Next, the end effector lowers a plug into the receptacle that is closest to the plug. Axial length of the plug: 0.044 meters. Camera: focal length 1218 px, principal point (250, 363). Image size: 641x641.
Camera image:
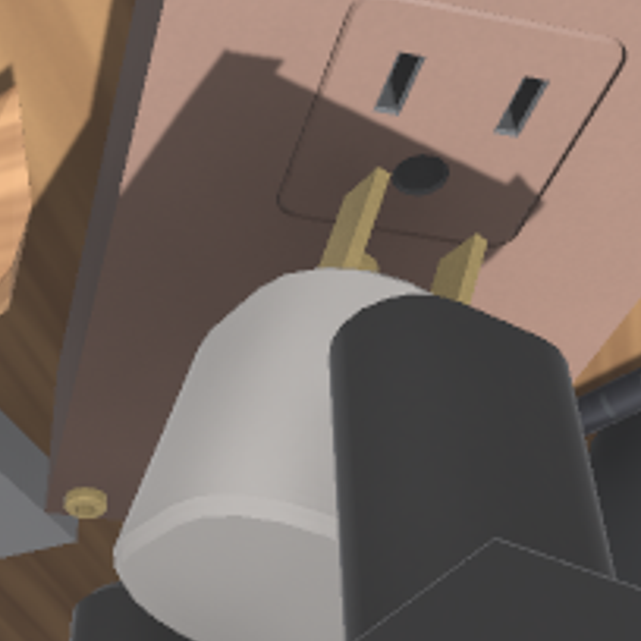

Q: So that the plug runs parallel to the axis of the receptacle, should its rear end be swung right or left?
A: Right

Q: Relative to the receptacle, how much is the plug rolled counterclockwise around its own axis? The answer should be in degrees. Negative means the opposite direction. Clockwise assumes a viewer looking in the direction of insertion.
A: -16

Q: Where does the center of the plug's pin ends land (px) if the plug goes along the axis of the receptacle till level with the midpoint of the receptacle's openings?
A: (387, 225)

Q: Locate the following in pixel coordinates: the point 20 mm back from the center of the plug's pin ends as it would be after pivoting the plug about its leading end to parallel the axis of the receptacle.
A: (407, 389)

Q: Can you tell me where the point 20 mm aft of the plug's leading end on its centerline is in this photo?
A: (339, 384)

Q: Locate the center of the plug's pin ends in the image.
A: (388, 238)

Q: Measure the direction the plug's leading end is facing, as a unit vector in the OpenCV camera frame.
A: [0.31, -0.78, 0.54]

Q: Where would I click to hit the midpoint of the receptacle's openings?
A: (441, 134)

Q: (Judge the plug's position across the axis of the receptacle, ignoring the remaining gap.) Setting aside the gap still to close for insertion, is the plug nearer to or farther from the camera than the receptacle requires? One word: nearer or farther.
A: farther

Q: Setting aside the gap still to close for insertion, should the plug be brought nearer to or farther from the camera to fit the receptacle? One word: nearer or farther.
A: nearer

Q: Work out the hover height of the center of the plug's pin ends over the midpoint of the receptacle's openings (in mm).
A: 1.9

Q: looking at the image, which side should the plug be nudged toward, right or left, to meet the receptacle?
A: right
